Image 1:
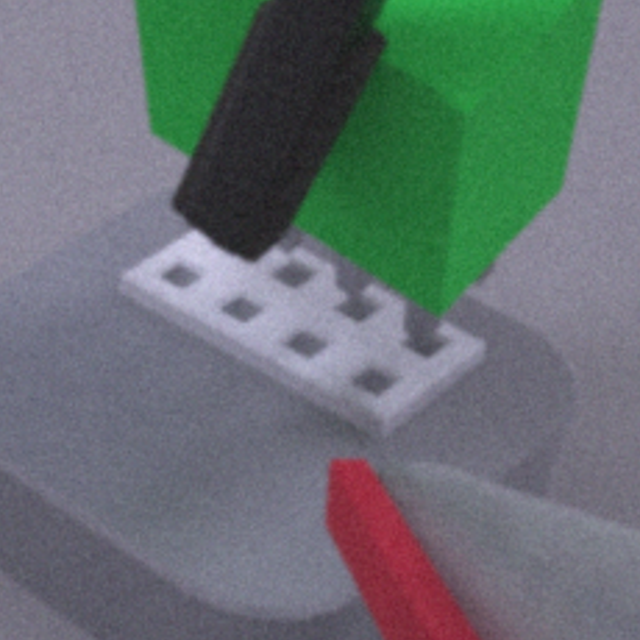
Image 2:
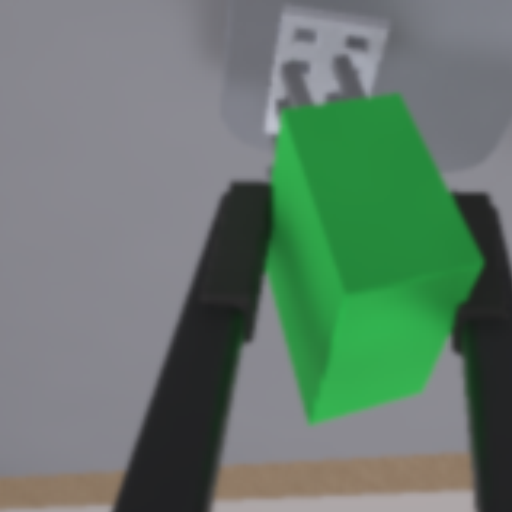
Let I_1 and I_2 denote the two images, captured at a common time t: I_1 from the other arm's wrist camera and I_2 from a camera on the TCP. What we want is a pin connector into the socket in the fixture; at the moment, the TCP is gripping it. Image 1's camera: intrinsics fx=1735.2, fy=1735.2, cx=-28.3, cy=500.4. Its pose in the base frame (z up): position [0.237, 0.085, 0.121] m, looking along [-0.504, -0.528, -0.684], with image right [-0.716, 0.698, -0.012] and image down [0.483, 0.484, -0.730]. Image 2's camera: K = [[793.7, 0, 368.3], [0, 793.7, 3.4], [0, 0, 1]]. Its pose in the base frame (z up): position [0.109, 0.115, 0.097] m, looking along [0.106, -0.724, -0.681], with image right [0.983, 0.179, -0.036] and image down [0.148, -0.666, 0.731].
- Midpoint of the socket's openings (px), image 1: (299, 305)
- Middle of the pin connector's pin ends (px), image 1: (346, 235)
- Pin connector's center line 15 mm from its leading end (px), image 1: (350, 136)
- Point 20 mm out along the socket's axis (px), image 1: (324, 130)
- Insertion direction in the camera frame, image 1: [0.01, 0.73, 0.68]
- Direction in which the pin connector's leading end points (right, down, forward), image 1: [0.17, 0.45, 0.88]
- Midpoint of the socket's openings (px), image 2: (321, 86)
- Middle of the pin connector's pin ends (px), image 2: (304, 117)
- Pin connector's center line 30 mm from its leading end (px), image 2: (366, 286)
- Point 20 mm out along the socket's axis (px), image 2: (311, 192)
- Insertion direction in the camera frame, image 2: [0.04, -0.73, 0.68]
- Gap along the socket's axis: 9 mm
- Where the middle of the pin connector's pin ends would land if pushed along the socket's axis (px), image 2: (309, 75)
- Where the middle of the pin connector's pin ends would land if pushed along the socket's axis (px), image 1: (335, 306)
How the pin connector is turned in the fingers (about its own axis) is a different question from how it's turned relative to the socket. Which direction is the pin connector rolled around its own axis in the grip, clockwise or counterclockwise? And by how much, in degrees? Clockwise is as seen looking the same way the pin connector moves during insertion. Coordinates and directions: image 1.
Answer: Clockwise, 8°
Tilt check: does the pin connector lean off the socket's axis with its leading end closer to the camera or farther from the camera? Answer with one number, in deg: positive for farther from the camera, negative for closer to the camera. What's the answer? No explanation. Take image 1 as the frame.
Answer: 21
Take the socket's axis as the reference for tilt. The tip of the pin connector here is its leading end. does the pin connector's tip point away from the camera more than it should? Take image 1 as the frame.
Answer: yes
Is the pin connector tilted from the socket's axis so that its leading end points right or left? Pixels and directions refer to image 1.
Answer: Right
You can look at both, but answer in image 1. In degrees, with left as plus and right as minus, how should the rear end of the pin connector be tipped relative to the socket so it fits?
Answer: -4°
